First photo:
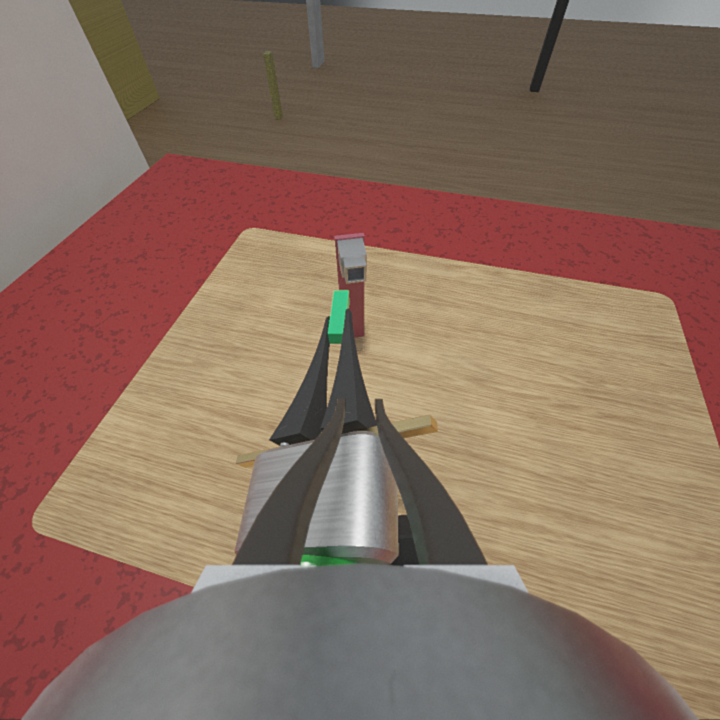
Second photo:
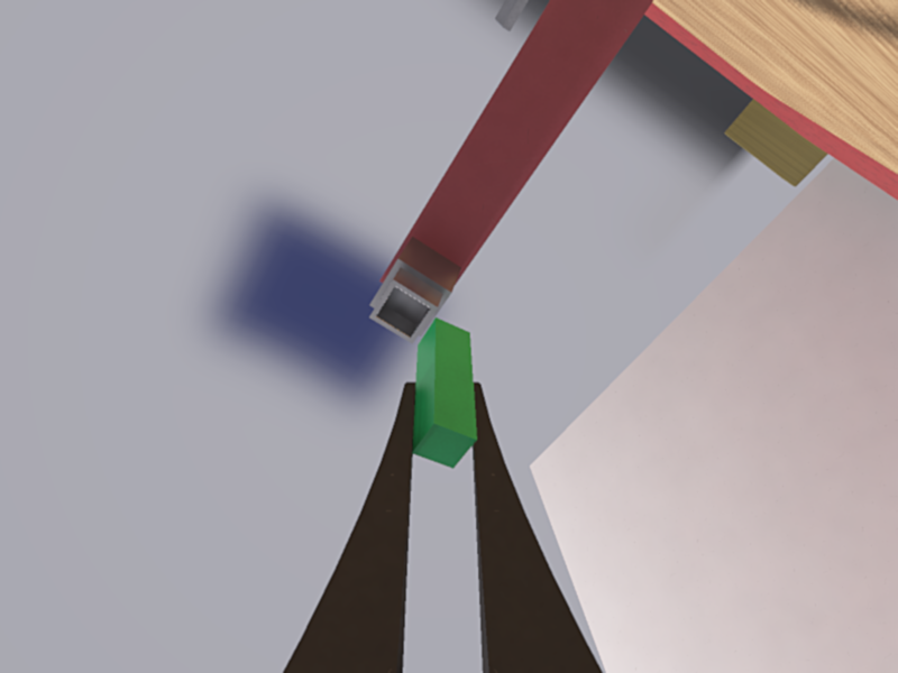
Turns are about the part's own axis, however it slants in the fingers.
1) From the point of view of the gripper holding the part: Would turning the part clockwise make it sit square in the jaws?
No

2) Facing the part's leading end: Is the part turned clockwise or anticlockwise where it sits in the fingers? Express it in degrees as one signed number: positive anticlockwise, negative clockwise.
28

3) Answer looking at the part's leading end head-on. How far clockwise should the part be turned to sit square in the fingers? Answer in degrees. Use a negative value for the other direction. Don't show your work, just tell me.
28
